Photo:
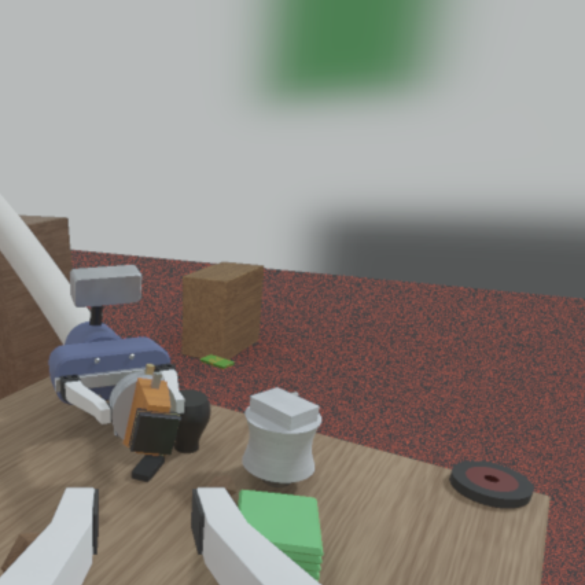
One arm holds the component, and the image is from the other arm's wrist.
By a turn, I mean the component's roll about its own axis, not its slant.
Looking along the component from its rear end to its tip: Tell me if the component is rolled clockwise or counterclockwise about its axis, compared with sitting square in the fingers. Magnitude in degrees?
Counterclockwise, 12°
